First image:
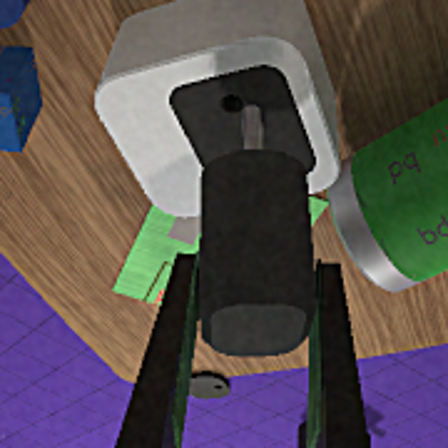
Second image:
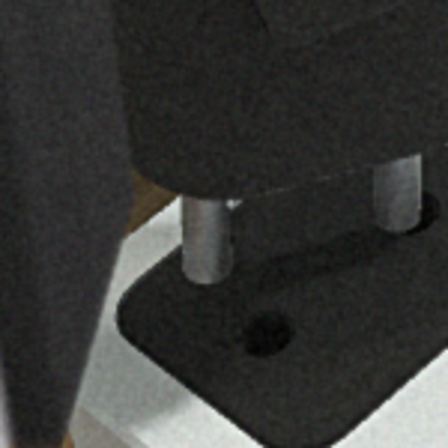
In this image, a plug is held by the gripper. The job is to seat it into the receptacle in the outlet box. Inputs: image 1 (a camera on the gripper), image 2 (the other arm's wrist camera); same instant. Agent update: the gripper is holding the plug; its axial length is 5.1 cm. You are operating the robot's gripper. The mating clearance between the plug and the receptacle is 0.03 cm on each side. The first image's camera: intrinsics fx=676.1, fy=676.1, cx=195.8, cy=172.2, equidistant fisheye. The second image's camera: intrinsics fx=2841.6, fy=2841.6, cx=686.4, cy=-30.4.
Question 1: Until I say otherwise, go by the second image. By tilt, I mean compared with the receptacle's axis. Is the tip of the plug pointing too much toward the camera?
Yes

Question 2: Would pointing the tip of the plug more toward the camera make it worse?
Yes

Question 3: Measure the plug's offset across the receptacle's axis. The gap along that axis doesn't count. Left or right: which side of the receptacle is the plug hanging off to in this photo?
left

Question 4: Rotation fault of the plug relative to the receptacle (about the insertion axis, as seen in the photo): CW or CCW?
CW

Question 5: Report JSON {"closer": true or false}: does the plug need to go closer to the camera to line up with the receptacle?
{"closer": true}

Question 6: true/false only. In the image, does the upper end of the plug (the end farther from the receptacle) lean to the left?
false

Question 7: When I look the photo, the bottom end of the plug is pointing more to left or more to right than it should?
left
